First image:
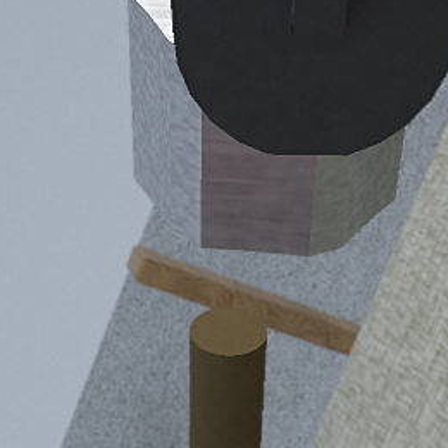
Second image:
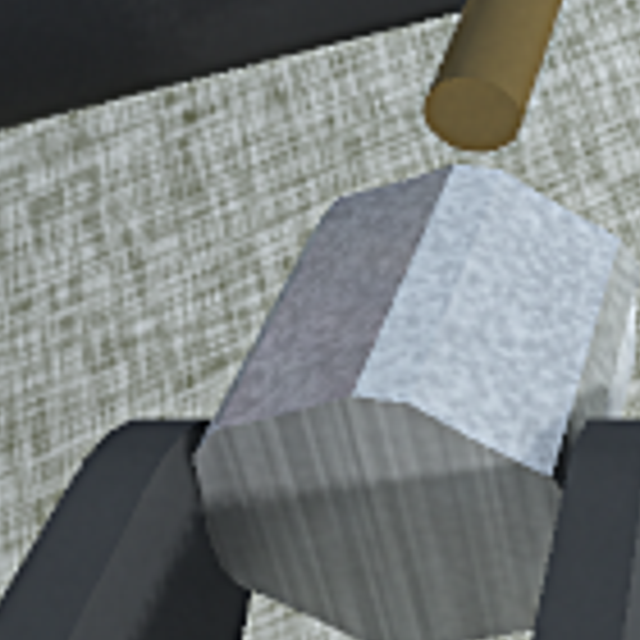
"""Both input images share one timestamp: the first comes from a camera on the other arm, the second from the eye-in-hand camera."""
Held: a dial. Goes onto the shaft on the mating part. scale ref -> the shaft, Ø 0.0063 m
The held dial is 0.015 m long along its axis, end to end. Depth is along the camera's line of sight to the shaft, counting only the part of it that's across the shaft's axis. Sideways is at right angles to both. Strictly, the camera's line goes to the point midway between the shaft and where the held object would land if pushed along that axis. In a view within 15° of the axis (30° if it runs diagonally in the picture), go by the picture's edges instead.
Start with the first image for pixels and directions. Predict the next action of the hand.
Swing the dial's tail end 3° further from the camera, pivoting on its leading end. Move the dial 2.4 mm to the left and 3.3 mm nearer to the camera. Then push it straight on.
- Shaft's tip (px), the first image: [228, 330]
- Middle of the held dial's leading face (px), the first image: [265, 182]
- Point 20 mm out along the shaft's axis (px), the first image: [235, 107]
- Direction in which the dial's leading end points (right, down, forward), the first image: [-0.03, 0.75, 0.66]
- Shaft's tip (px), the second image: [472, 115]
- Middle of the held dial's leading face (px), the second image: [480, 289]
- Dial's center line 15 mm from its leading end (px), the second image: [391, 525]
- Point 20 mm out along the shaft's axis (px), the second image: [375, 372]
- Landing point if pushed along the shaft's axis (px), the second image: [526, 146]
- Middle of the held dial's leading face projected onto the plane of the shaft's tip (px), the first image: [259, 306]
